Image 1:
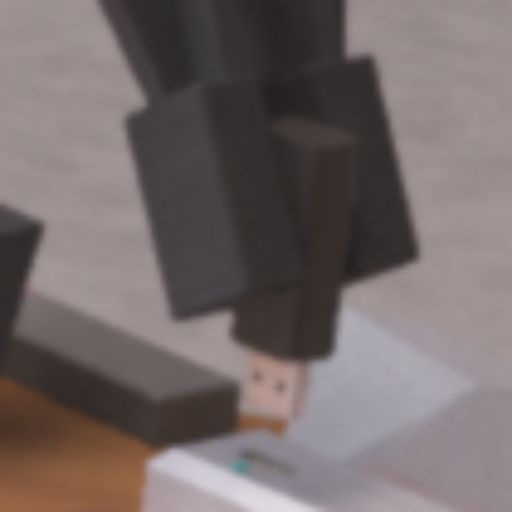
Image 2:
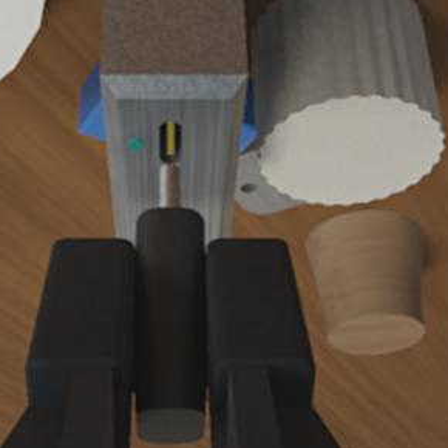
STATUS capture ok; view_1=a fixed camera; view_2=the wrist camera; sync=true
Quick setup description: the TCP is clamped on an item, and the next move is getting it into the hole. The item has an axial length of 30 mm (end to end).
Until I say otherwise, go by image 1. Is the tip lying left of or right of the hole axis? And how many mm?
0.0 mm
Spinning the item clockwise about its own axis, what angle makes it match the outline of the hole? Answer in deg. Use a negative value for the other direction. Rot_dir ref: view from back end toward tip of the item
0
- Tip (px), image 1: [274, 409]
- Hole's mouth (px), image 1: [268, 462]
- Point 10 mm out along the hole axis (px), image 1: [278, 373]
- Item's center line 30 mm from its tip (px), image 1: [307, 135]
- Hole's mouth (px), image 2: [170, 143]
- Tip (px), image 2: [170, 182]
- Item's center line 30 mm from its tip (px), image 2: [170, 423]
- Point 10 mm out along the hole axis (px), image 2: [170, 211]
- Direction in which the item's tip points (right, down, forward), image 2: [0.00, -0.86, 0.52]
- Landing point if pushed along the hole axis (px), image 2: [170, 143]
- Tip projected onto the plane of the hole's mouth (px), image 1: [268, 462]
